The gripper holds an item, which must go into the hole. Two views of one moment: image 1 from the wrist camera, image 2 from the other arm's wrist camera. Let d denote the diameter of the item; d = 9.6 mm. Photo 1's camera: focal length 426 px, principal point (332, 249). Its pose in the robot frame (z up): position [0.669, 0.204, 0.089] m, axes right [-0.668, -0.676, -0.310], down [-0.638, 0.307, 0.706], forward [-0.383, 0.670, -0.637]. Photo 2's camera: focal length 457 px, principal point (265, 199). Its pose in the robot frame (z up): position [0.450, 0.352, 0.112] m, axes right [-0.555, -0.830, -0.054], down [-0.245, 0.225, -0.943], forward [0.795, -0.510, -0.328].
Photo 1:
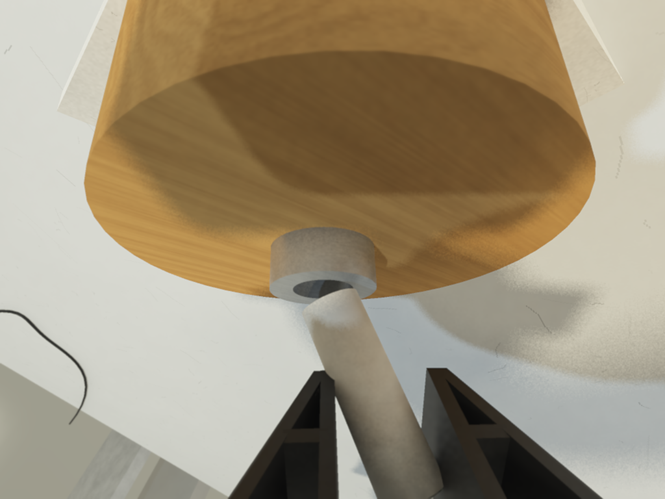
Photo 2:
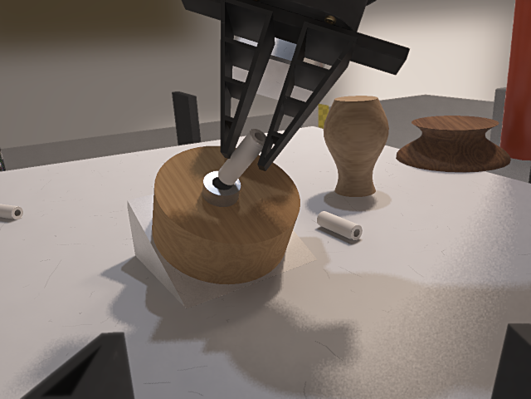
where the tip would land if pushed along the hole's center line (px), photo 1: (329, 285)
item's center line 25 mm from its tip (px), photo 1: (398, 461)
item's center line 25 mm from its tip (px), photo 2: (253, 143)
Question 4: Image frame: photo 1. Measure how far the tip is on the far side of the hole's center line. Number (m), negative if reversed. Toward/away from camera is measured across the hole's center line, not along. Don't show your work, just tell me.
-0.002
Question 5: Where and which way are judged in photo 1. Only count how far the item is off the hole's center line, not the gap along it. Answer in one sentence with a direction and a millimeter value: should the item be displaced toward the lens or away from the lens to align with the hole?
It should be displaced 2 mm away from the lens.
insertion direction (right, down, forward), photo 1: [-0.02, -0.92, 0.40]
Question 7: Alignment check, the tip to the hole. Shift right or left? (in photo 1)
left
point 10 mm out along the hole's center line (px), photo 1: (323, 349)
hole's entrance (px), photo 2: (222, 183)
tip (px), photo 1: (329, 302)
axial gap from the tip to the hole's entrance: 0.003 m
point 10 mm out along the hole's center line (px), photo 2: (225, 166)
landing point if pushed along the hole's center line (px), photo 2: (225, 181)
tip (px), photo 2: (226, 176)
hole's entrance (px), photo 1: (323, 289)
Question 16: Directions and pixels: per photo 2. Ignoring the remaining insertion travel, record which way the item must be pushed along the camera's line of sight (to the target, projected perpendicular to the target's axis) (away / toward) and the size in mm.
Toward, 2 mm
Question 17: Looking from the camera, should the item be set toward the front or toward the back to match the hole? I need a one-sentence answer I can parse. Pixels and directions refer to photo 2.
It should be set toward the front.
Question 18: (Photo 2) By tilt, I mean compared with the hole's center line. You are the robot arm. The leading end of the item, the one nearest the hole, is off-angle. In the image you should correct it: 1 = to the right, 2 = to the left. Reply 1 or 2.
1
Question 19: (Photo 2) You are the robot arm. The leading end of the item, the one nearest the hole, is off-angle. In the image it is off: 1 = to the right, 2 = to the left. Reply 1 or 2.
2
